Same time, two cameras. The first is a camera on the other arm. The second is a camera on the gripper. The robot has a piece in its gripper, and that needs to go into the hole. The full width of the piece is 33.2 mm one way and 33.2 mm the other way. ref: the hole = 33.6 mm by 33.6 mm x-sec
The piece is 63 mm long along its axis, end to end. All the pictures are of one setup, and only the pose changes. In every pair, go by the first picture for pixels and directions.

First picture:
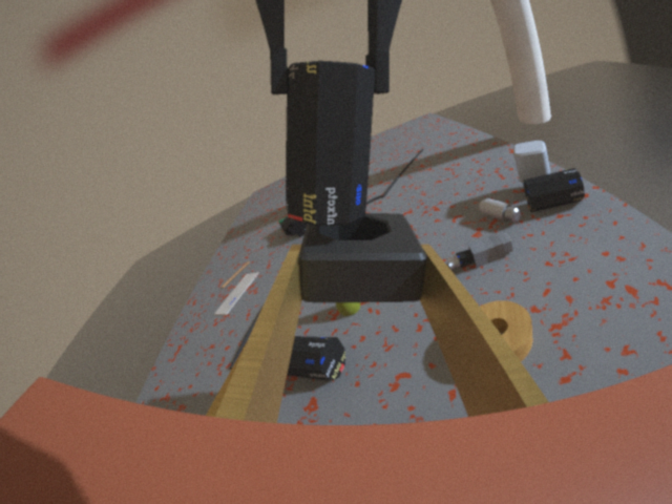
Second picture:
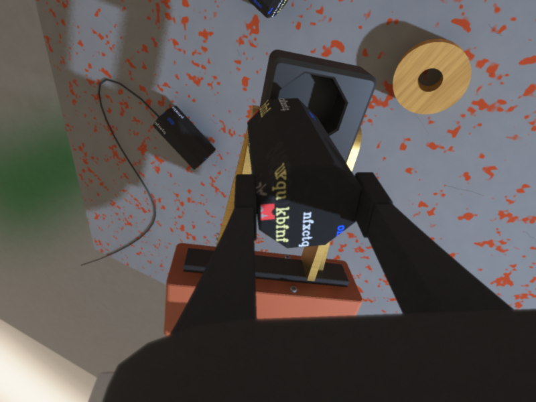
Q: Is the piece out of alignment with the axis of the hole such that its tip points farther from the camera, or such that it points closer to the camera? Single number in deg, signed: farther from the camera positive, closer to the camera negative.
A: 0
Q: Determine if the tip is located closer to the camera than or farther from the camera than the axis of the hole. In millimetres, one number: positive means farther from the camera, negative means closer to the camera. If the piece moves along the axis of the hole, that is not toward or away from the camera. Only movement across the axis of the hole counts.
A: -9.7
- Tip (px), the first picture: [324, 212]

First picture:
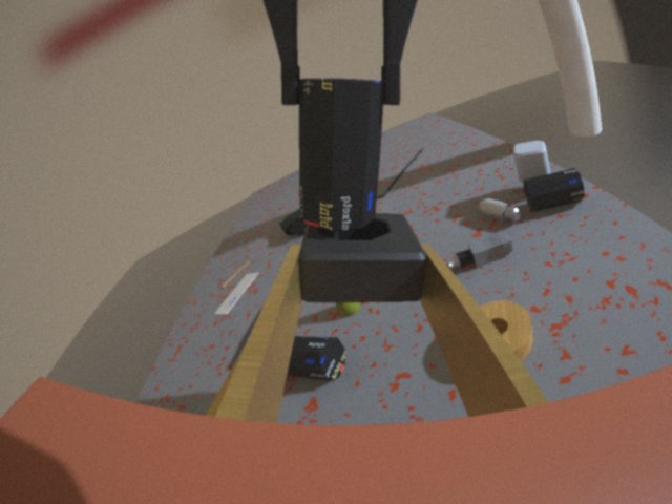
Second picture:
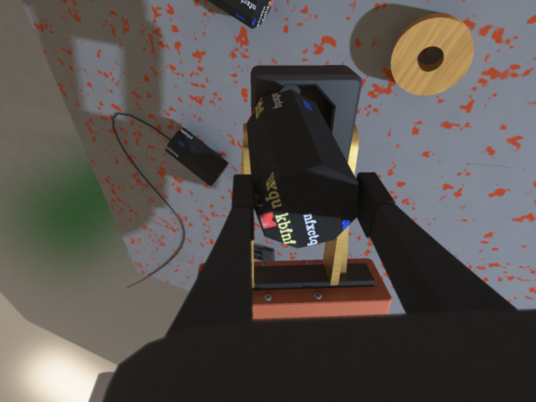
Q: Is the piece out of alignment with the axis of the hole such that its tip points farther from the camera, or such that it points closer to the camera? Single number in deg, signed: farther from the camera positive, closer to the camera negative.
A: 4
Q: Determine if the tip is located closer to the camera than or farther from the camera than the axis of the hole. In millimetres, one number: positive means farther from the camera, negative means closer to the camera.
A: -0.4
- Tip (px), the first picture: [336, 216]
